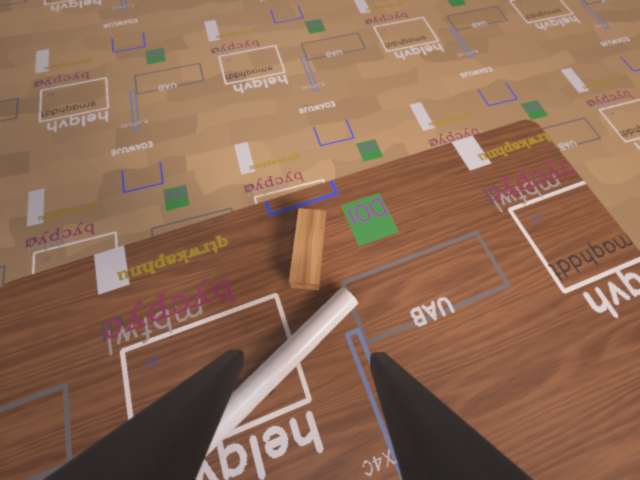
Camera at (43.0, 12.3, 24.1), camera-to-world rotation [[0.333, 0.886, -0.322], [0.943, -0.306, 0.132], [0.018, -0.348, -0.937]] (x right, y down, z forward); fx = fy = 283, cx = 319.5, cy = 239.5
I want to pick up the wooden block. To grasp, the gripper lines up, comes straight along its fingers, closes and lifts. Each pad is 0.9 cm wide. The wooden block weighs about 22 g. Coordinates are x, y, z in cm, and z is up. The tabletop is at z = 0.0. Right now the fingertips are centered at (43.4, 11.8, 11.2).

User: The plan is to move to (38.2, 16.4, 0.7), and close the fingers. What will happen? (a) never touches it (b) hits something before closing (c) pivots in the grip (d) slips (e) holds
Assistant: b
